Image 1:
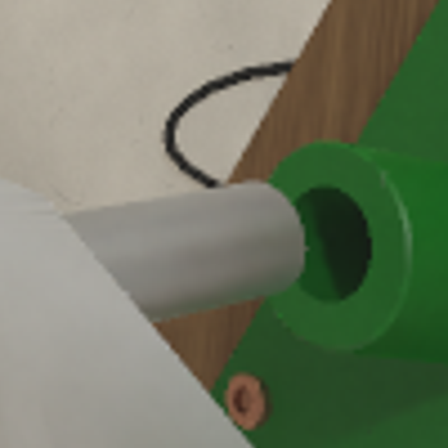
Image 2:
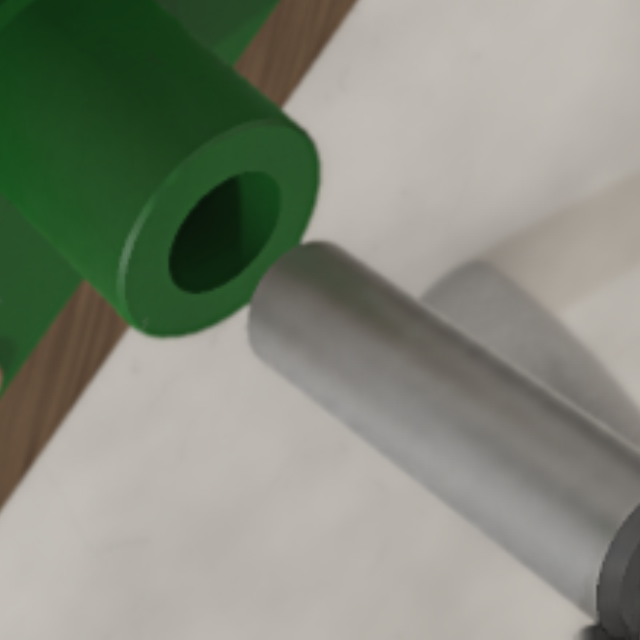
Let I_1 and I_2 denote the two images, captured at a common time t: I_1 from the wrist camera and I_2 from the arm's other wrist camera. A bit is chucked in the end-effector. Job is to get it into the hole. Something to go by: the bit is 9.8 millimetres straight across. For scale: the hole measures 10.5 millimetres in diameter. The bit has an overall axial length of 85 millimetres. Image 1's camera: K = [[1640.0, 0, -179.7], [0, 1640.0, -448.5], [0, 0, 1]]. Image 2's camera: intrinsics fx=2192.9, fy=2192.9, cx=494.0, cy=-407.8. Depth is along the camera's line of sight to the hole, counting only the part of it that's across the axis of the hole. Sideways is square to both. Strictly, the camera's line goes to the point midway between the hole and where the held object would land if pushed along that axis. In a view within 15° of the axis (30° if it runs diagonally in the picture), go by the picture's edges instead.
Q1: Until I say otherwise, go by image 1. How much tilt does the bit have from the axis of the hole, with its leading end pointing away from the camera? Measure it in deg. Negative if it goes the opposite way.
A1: 4

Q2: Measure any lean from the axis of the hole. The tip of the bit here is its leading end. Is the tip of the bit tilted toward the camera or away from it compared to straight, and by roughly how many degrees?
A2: Away from the camera, 4°

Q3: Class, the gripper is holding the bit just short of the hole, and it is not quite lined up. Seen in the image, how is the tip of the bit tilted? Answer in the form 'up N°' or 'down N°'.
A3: up 12°

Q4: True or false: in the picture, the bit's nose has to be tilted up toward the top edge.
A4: False

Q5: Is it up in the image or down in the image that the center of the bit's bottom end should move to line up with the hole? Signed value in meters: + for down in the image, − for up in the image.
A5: -0.0001
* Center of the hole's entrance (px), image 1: (326, 243)
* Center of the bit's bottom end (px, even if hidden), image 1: (267, 235)
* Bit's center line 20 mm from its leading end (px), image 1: (125, 264)
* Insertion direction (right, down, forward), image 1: [0.82, 0.31, 0.49]
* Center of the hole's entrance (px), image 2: (226, 232)
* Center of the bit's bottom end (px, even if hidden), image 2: (294, 298)
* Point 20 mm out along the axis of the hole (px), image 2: (398, 393)
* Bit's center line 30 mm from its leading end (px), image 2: (573, 501)
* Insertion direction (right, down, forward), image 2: [-0.68, -0.38, 0.63]
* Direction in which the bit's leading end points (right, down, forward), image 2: [-0.65, -0.19, 0.74]
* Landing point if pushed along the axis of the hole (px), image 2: (224, 232)
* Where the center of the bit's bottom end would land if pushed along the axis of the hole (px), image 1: (328, 244)

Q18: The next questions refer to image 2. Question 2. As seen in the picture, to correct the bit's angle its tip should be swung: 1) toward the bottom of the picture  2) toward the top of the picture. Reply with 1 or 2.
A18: 2

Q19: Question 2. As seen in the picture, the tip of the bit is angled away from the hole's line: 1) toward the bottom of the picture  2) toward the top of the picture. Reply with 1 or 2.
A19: 1
